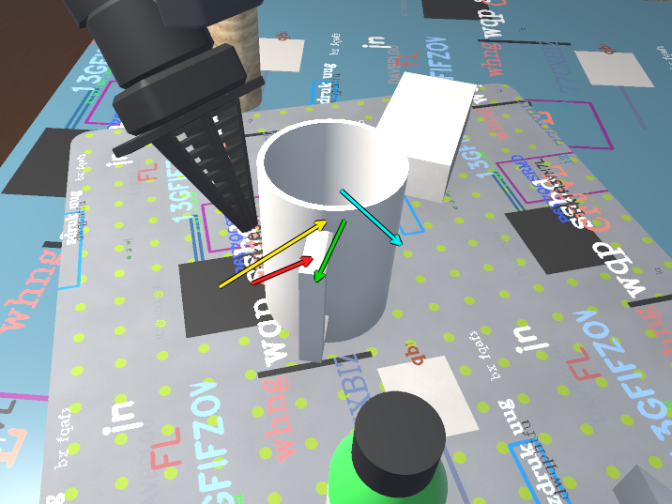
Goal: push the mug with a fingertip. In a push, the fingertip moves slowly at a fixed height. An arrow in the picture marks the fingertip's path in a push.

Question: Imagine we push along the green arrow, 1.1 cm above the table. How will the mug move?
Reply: It slides, and turns counterclockwise by about 15° (seen from above).

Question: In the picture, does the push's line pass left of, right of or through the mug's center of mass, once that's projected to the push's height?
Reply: Left of it

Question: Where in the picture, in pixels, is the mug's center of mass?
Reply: (327, 250)

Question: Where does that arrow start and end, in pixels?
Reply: From (344, 221) to (316, 280)
